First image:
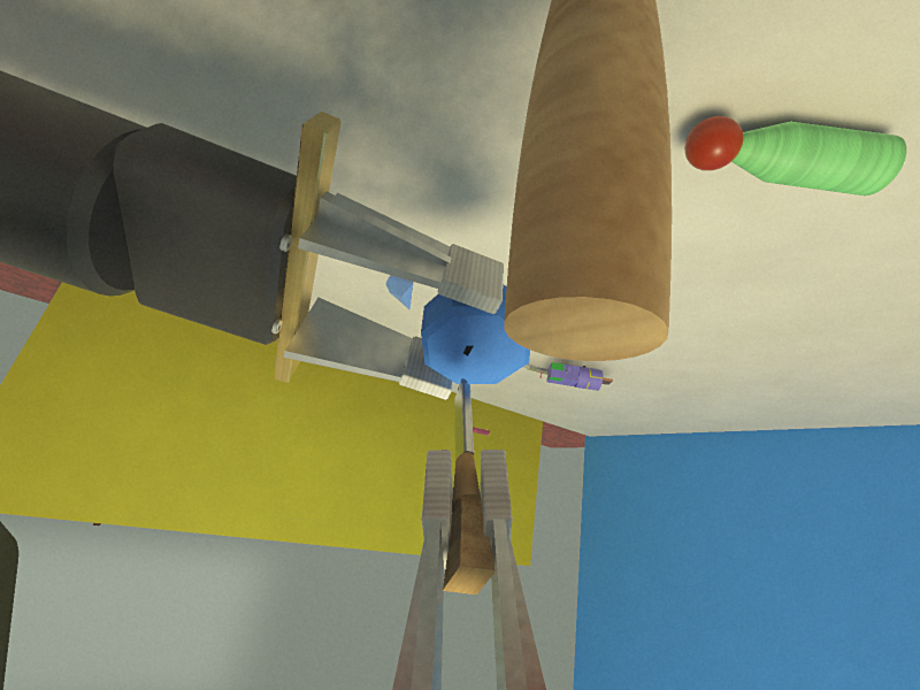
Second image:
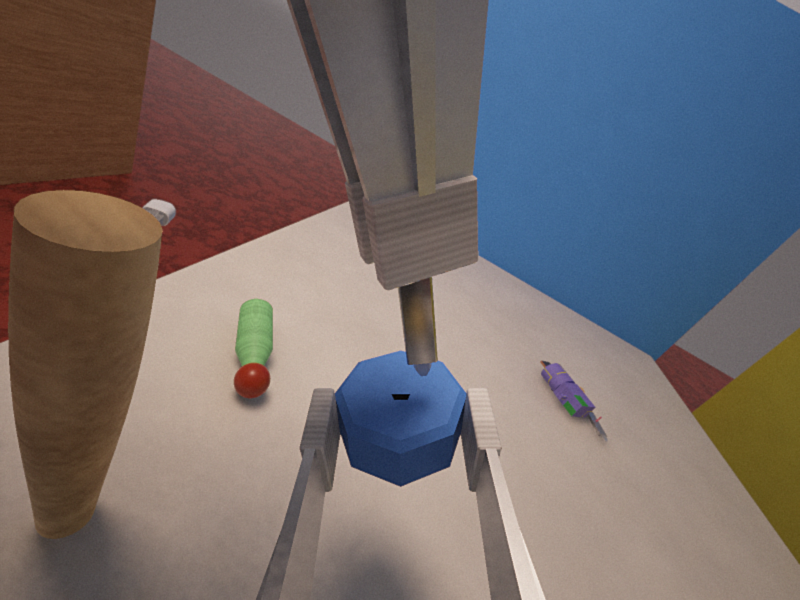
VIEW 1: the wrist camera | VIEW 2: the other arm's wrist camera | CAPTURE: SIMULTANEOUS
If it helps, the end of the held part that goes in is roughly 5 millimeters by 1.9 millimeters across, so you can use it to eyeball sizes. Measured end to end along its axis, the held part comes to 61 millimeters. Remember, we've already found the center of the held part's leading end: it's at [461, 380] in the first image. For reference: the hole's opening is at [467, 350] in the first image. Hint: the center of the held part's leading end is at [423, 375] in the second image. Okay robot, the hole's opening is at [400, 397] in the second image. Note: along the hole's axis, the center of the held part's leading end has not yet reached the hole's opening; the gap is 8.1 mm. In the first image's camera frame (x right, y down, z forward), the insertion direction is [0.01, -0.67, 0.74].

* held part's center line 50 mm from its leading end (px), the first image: [467, 528]
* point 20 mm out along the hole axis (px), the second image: [400, 341]
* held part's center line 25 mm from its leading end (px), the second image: [416, 298]
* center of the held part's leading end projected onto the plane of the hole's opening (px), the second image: [422, 396]
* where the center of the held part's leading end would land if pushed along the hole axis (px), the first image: [462, 362]

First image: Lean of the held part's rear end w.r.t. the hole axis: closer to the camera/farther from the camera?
closer

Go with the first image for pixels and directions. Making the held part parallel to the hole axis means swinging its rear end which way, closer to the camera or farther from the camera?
farther

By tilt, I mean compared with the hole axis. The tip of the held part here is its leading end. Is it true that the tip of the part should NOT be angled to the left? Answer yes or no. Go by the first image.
yes

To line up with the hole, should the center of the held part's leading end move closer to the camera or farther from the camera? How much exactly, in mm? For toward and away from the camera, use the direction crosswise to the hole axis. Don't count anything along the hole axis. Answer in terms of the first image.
closer, 6.0 mm

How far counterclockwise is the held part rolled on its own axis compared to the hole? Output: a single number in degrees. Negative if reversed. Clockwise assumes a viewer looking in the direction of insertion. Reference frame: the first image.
2

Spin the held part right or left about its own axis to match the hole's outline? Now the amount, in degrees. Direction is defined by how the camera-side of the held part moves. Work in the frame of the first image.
right, 2°

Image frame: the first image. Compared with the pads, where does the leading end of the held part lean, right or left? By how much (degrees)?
left, 1°
